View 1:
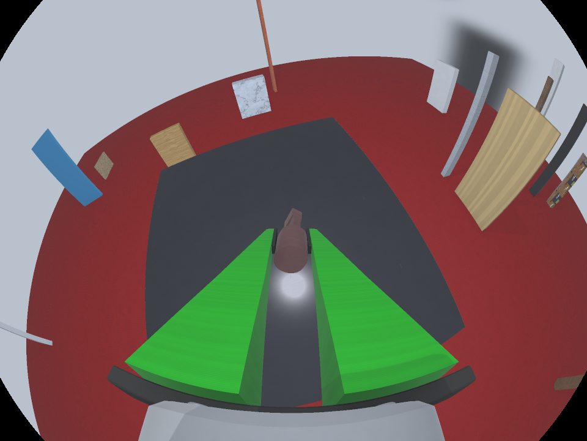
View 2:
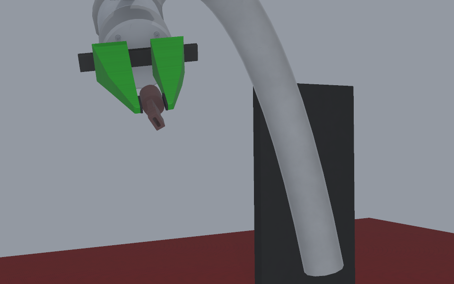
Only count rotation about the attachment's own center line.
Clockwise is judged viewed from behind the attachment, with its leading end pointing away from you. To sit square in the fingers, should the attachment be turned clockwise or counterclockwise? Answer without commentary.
Counterclockwise

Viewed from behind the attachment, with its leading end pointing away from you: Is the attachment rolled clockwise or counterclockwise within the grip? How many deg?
26° clockwise

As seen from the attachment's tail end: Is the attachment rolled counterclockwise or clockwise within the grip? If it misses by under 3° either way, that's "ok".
Clockwise
